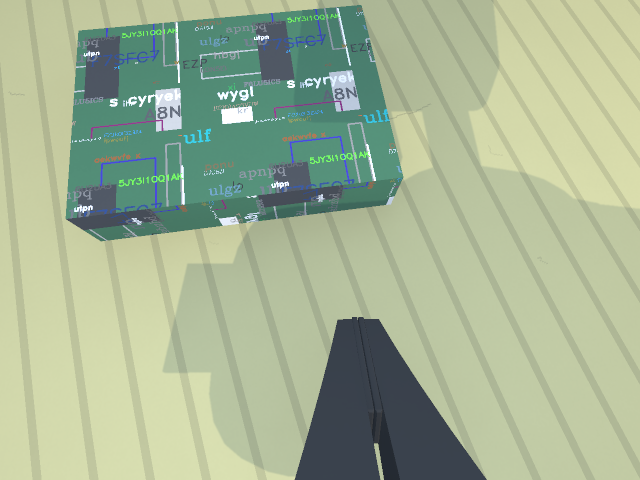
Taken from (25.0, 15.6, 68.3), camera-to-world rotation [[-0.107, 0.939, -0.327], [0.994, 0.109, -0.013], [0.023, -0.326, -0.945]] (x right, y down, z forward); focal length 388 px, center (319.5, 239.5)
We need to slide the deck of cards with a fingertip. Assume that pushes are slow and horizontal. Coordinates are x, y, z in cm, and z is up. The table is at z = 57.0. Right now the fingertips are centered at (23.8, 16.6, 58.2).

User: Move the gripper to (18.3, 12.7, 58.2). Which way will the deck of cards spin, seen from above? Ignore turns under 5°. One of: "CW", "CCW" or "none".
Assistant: none

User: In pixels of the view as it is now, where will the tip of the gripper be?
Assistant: (241, 130)

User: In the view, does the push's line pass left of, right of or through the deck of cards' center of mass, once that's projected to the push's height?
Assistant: Through it
